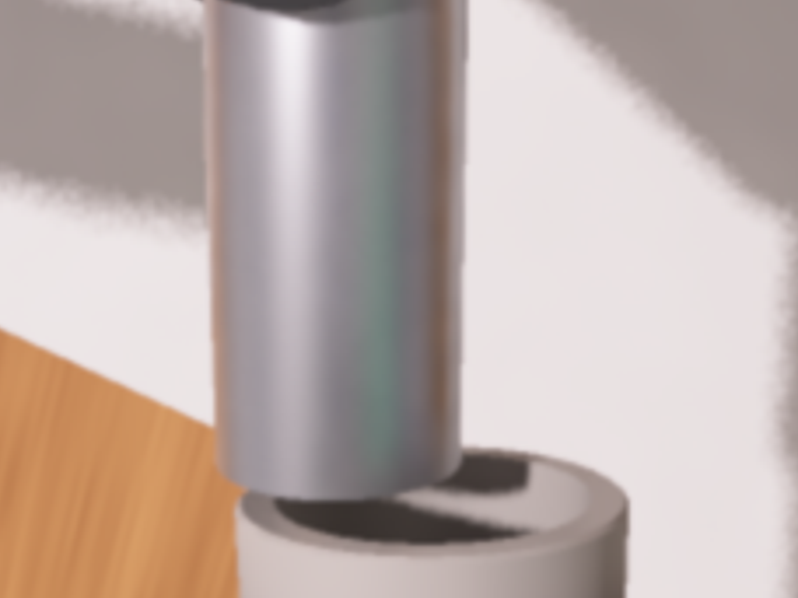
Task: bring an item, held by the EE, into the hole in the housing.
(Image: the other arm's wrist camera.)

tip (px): (338, 458)
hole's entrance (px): (432, 494)
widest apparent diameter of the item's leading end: 244 px
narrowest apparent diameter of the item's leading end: 78 px
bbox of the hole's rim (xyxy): [274, 453, 590, 545]
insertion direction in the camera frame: [0.01, 0.93, 0.36]
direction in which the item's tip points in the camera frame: [-0.01, 0.91, 0.41]
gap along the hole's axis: 2.2 mm
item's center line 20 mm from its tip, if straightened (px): (331, 211)
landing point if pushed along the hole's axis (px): (339, 484)
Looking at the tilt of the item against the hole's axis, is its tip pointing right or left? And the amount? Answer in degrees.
1 deg left
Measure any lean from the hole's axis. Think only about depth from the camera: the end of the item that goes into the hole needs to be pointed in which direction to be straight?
Toward the camera
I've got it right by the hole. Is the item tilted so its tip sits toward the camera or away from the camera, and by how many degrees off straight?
Tip away from the camera, 3°
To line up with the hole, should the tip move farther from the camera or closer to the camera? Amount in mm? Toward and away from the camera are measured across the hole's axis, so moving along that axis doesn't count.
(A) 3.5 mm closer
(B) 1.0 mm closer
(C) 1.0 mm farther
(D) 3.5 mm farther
A
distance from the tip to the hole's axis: 8.3 mm
